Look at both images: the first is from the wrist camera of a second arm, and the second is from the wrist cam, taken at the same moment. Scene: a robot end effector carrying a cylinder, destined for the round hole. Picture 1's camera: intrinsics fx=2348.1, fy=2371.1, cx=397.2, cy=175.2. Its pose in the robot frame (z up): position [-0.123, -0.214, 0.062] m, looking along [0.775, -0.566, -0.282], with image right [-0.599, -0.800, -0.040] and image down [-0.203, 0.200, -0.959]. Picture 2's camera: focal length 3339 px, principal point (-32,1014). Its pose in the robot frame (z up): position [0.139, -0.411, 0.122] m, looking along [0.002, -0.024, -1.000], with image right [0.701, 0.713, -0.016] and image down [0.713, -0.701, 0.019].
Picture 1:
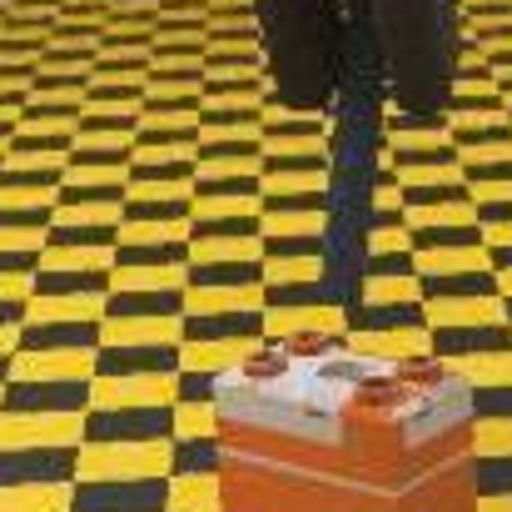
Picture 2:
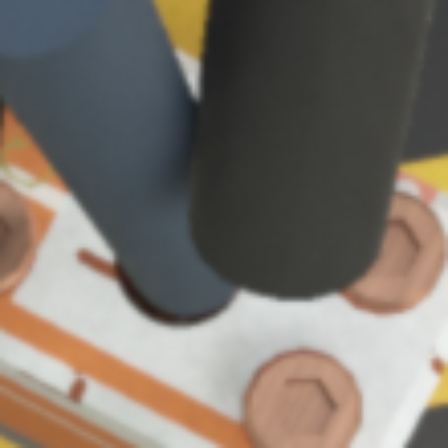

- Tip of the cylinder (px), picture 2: (190,250)
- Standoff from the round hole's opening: 10 mm

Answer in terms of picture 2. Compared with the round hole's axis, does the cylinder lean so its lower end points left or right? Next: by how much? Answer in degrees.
8° right

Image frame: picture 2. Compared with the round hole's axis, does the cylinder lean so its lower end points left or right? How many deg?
8° right

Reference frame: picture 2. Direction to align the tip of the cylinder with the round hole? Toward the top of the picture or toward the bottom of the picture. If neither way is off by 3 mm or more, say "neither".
neither

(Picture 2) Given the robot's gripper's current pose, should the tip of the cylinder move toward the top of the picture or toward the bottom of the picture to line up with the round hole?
Up
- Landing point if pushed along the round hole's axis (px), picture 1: (344,366)
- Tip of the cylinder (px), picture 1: (340,298)
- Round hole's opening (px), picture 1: (342,370)
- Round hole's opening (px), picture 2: (180,261)
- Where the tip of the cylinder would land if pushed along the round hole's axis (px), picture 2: (180,289)
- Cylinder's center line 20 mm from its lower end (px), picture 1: (355,152)
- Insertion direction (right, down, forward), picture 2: [0.02, -0.02, 1.00]
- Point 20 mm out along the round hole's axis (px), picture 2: (201,170)

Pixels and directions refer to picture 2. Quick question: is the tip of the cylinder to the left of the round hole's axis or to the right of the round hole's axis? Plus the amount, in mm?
0 mm

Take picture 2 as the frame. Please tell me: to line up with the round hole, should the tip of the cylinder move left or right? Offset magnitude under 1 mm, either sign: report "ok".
ok

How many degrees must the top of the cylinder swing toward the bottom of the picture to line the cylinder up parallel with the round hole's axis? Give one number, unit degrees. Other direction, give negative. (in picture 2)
-3

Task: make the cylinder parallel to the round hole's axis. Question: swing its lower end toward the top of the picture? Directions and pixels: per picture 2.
No
